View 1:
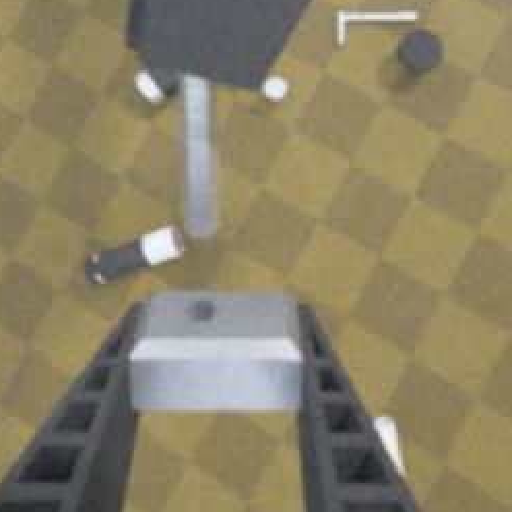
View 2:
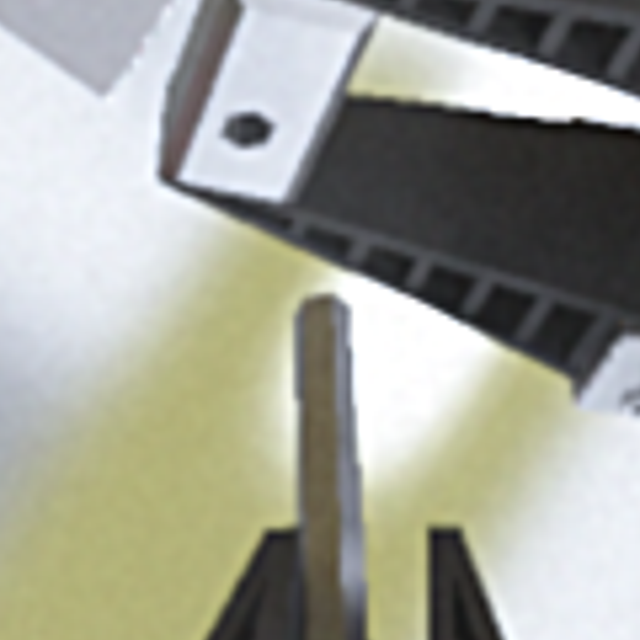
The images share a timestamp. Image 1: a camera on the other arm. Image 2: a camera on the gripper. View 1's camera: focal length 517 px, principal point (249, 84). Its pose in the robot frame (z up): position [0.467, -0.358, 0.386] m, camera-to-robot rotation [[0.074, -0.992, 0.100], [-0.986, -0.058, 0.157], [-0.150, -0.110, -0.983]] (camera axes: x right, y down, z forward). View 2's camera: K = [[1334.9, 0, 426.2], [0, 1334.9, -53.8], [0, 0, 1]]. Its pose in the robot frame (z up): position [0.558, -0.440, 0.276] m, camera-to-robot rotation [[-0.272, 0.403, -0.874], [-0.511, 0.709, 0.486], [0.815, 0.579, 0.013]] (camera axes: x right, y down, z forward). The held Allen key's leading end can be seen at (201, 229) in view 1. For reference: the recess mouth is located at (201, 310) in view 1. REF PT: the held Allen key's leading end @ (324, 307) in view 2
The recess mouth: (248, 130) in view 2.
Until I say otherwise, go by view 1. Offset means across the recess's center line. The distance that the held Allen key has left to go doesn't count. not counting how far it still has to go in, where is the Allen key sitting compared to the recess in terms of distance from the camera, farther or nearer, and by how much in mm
nearer, 8.7 mm
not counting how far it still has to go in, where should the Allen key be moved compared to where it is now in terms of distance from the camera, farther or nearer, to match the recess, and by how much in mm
farther, 8.7 mm
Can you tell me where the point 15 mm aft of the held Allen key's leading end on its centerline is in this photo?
(199, 154)
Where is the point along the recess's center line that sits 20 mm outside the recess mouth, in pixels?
(199, 230)
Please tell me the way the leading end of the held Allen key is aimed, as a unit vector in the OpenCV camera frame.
[-0.01, 0.95, 0.31]
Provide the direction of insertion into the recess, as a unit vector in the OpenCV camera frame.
[-0.01, 0.95, 0.31]
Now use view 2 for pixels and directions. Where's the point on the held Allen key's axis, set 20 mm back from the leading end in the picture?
(328, 476)
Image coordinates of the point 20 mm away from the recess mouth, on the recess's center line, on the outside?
(245, 259)
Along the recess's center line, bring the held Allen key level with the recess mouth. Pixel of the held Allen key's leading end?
(318, 136)
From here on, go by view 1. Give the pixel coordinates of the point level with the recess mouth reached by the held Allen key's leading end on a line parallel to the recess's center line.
(204, 342)
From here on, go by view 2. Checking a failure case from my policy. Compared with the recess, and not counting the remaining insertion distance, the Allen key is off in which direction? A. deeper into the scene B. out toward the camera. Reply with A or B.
A
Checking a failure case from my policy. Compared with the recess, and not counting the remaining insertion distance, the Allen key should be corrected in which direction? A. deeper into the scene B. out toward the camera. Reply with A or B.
B
